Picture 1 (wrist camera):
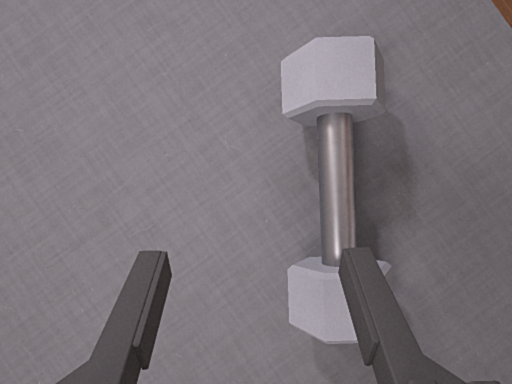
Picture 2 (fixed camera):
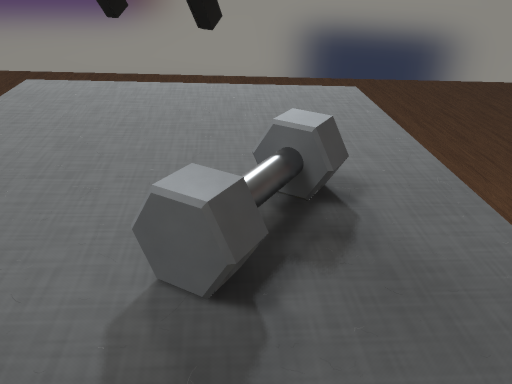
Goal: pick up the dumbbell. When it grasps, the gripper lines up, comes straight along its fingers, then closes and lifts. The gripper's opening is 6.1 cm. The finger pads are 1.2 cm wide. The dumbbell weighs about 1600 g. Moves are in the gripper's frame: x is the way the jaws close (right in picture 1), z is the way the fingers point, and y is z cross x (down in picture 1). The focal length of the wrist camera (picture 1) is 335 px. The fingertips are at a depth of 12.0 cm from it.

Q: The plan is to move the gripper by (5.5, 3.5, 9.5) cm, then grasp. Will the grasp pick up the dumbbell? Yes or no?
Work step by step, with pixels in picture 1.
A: Open fingertips: (291, 192) and (384, 191)
Their height above the table: 4.0 cm
Way in: clear.
The fingers overlap it by 0.7 cm from their tips.
They meet a corner or a slope.
That's too steep for friction to hold.
Answer: No

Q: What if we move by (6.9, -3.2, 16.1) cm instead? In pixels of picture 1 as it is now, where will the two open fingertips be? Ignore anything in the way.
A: (306, 62) and (392, 61)
